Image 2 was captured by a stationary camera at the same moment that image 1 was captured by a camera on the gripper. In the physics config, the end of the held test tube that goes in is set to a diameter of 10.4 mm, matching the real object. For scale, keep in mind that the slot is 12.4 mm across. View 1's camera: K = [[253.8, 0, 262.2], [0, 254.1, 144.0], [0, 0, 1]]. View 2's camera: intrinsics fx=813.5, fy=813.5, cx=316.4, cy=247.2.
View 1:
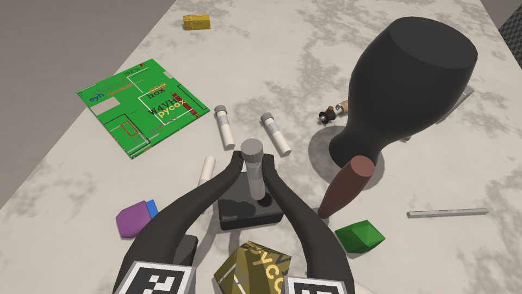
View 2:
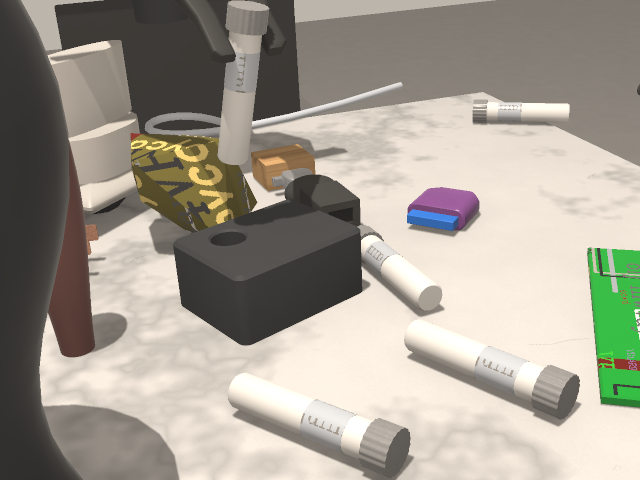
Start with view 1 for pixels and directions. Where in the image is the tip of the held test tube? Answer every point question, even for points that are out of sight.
(258, 194)

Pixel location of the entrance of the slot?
(264, 199)

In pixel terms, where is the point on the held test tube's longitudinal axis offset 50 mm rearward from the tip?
(251, 148)

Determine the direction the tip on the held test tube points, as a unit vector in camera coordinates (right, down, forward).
[0.06, 0.67, 0.74]

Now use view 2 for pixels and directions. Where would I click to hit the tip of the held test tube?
(232, 159)

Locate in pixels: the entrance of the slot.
(228, 237)

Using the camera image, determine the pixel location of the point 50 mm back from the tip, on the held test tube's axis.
(247, 12)

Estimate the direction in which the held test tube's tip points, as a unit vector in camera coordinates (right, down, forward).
[-0.14, 0.87, 0.47]

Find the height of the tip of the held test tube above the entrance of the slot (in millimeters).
24.8 mm

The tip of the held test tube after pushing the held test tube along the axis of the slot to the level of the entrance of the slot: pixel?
(239, 225)

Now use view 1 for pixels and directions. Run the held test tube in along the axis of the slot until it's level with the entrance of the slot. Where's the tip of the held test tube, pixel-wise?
(255, 206)

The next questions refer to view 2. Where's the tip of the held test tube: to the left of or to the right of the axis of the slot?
right

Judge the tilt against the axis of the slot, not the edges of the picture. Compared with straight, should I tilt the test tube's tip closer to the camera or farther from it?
Closer to the camera.

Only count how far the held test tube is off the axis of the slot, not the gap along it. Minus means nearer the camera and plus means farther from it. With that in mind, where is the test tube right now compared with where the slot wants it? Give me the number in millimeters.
+8.9 mm

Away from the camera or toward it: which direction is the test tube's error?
Away from the camera.

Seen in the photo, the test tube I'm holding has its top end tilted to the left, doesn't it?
No

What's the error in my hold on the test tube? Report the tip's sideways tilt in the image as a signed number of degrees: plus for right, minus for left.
-11°
